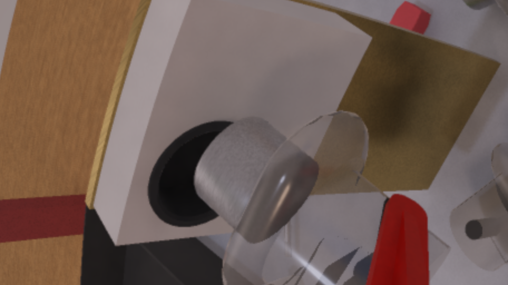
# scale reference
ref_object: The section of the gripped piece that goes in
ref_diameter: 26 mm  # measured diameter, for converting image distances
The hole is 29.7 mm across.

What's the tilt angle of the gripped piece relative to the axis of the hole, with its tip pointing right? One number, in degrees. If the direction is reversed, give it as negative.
-6
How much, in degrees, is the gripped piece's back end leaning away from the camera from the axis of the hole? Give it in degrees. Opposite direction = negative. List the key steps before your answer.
If it were straight, the gripped piece would be seen about 47° from end-on
It's seen about 63° from end-on
Its back end leans 63 - 47 = 16° away from the camera, so its tip points towards the camera
Answer: 16
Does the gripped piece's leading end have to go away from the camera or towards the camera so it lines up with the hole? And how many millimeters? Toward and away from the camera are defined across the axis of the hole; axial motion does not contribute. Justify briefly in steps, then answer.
Tip at (230, 156), hole at (205, 177)
Gap along the axis ≈ 13.1 mm
Pushed straight in, it lands at (207, 130)
Its miss has a component of 33.8 px towards the camera
Scale that way ≈ 2.48 px/mm
Offset = 33.8 / 2.48 = 13.6 mm
Answer: Away, 13.6 mm
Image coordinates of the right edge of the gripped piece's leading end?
(263, 122)
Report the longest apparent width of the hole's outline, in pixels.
102 px
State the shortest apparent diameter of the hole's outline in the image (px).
69 px
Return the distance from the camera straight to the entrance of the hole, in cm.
17.1 cm
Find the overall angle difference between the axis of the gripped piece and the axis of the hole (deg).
17 degrees
